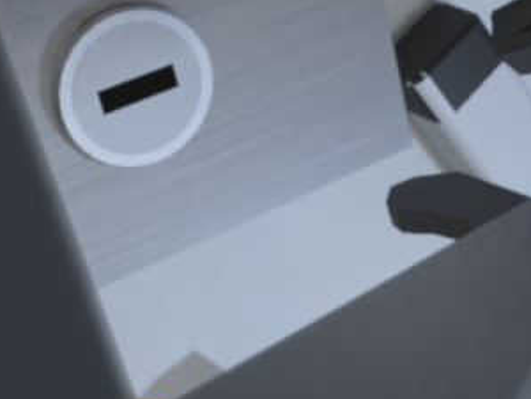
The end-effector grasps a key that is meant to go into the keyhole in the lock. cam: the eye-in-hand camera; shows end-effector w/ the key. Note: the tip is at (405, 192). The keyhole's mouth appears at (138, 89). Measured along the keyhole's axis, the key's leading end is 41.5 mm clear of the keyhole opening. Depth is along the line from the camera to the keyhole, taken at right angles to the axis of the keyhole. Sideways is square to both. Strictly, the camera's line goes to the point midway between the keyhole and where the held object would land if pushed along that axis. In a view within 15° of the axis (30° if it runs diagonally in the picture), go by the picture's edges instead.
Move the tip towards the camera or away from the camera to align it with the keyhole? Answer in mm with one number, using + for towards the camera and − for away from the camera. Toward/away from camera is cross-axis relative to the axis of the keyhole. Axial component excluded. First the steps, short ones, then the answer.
Tip at (405, 192), keyhole at (138, 89)
Gap along the axis ≈ 41.5 mm
Pushed straight in, it lands at (171, 79)
Its miss has a component of 24.8 px away from the camera
Scale that way ≈ 8.89 px/mm
Offset = 24.8 / 8.89 = 2.8 mm
Answer: +2.8

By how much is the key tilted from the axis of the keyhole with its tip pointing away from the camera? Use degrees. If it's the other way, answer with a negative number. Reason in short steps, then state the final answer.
If it were straight, the key would be seen about 40° from end-on
It's seen about 30° from end-on
Its rear end leans 40 - 30 = 10° towards the camera, so its tip points away from the camera
Answer: +10

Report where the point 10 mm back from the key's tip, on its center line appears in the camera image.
(463, 215)

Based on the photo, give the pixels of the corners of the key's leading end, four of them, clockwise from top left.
(390, 186), (414, 176), (420, 199), (397, 209)

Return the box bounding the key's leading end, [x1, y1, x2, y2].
[390, 176, 420, 209]

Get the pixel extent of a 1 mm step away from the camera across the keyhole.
9.0

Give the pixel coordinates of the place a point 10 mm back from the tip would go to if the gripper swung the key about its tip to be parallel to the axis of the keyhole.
(475, 226)

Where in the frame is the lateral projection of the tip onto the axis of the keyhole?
(370, 205)
